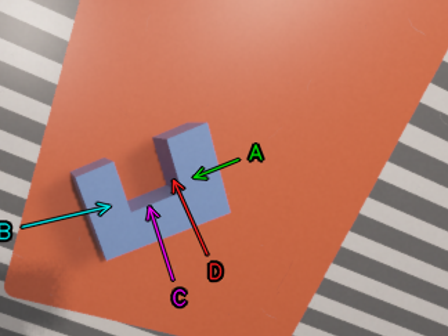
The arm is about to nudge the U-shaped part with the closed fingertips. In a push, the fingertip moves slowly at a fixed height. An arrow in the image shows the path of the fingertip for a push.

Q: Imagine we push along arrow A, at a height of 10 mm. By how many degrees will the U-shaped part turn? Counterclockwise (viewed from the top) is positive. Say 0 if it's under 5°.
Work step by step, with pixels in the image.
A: The push goes from [238, 159] to [194, 177].
In the image, it goes mostly left.
The center of mass is at [149, 196].
The push's line passes through the center of mass.
Pushing left, through the center of mass, slides it with almost no turn.
Answer: 0
